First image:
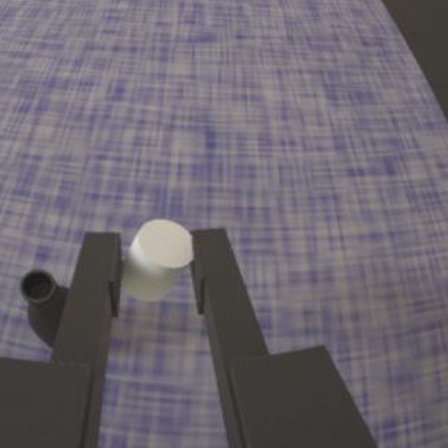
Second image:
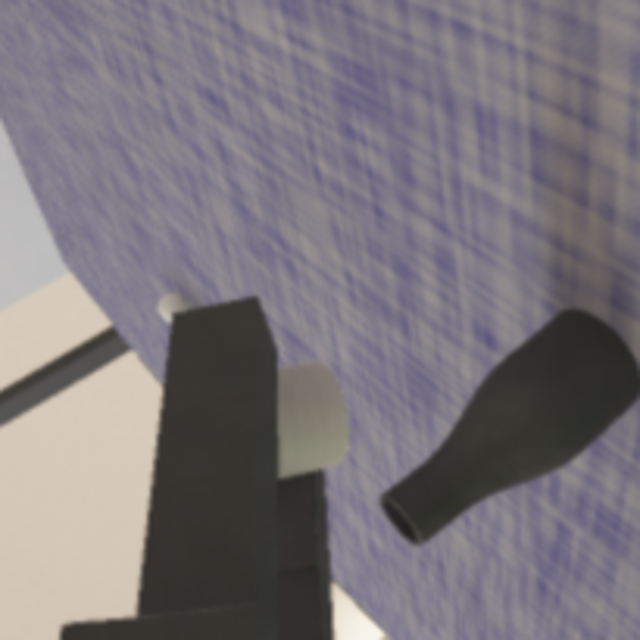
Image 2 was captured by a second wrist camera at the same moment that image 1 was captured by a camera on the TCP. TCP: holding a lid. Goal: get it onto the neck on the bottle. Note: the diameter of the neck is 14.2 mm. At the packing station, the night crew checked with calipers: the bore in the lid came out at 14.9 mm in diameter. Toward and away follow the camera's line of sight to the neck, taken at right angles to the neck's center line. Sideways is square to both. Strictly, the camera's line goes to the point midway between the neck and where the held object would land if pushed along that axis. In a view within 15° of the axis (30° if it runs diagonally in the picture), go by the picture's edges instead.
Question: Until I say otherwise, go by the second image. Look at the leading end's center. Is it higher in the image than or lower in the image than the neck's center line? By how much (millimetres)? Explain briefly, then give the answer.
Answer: Leading end at [325, 412], neck at [399, 521]
Gap along the axis ≈ 6.9 mm
Pushed straight on, it lands at [355, 390]
Its miss has a component of 130.6 px up in the image
Scale that way ≈ 5.07 px/mm
Offset = 130.6 / 5.07 = 25.8 mm
So: Higher, 25.8 mm
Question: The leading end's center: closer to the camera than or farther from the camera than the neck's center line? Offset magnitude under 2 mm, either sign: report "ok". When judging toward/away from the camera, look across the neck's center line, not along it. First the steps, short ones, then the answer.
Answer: The second image: leading end at [325, 412], neck at [399, 521]
The first image: leading end at [144, 278], neck at [37, 285]
Let g be the gap along the axis, d the offset away from the second image's camera, and s the offset downward in the second image
s ≈ -25.8 mm
In the second image it looks -1.7 mm out along the axis: 0.97 g + 0.26 d + 0.02 s = -1.7
In the first image it looks -18.7 mm out along the axis: 0.42 g + 0.88 d - 0.21 s = -18.7
Solving: g = 7.0 mm, d = -30.8 mm
So: Closer
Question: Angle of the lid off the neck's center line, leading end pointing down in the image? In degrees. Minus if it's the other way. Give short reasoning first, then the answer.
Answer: Leading end at [325, 412]
10 mm back along its center line: [273, 423]
If it were straight, that would be at [279, 443]
The difference has a component of 19.4 px up in the image
At about 5.65 px/mm, that's 19.4 / 5.65 = 3.4 mm
Its tail end leans asin(3.4 / 10) = 20° that way, so its leading end points down in the image
So: 20
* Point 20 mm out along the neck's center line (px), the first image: [23, 265]
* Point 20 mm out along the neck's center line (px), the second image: [322, 578]
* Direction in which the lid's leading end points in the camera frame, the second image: [0.93, -0.08, 0.35]
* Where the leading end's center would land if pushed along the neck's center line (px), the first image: [145, 285]
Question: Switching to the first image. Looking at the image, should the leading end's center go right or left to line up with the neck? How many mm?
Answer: Left, 37.3 mm
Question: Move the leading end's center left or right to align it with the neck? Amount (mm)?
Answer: Left, 37.3 mm
